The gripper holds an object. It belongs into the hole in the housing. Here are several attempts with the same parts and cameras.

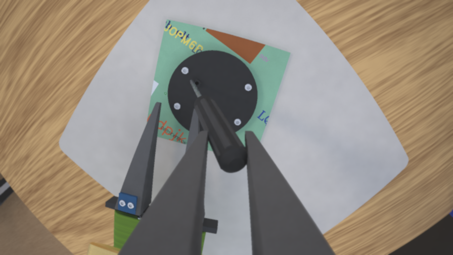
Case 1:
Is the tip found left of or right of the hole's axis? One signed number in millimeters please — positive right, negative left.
-4
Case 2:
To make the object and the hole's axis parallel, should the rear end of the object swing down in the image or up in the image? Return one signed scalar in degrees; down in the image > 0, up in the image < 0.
-6
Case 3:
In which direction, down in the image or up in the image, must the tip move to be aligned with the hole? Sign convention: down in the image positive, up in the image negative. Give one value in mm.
2
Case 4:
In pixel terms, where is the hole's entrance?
[196, 83]

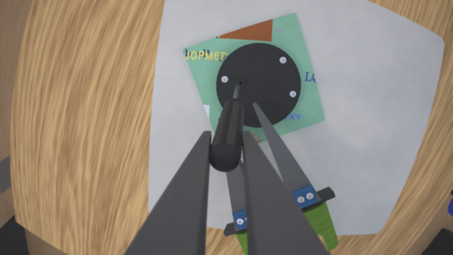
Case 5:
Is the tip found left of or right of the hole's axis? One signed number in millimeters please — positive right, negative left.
-4
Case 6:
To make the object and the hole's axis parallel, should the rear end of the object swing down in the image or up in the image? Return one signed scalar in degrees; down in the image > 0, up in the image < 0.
-7
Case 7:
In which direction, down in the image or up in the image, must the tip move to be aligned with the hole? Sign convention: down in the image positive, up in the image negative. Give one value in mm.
-1
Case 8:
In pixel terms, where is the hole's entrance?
[240, 83]

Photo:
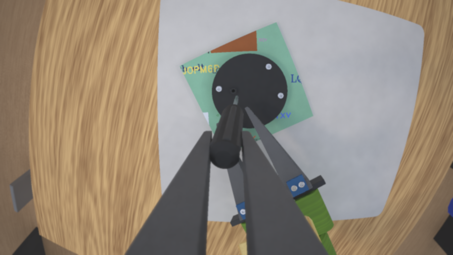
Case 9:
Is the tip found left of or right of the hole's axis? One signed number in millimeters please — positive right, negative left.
2
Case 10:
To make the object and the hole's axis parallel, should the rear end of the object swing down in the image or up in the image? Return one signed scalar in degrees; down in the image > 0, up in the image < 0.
-1
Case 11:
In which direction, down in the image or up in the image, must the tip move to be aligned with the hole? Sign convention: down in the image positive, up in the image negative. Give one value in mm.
1
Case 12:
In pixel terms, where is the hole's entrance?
[233, 90]

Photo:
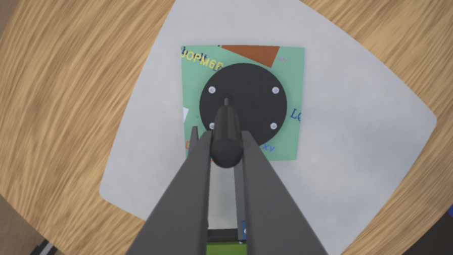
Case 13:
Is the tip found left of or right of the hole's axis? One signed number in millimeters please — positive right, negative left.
0
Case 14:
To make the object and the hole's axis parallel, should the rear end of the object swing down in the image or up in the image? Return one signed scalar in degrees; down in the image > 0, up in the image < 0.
0
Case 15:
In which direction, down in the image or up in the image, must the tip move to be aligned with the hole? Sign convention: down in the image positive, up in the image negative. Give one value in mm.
0
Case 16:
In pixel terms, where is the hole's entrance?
[226, 99]

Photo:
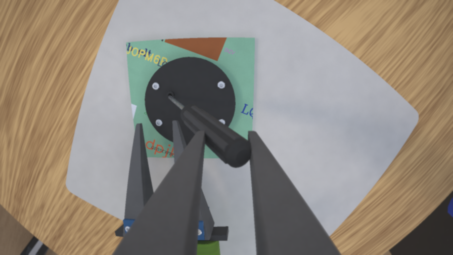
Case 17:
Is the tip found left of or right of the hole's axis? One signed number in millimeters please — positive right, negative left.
0
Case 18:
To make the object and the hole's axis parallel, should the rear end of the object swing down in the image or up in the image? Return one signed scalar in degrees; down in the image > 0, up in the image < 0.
0
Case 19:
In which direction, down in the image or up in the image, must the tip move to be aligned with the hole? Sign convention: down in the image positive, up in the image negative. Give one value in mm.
-1
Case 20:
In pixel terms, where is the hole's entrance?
[170, 95]

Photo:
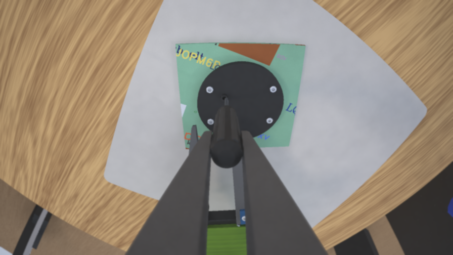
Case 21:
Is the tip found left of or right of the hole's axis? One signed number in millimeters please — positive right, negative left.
2
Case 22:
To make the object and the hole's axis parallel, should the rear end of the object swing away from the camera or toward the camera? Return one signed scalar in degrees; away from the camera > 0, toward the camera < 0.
17
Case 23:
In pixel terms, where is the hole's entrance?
[224, 98]
